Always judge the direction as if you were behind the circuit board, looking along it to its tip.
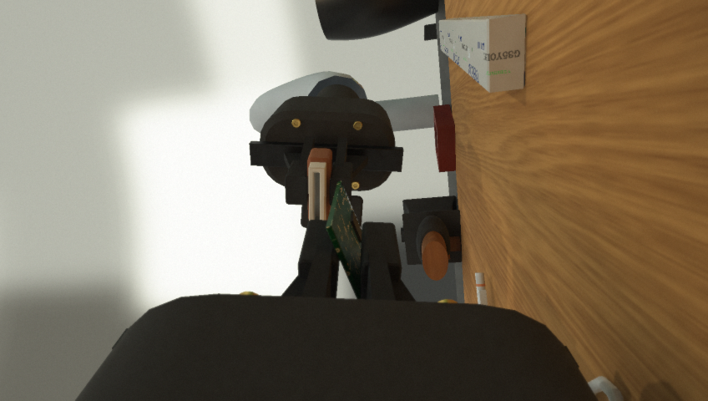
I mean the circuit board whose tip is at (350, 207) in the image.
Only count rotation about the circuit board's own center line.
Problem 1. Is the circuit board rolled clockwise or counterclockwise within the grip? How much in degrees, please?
Counterclockwise, 24°
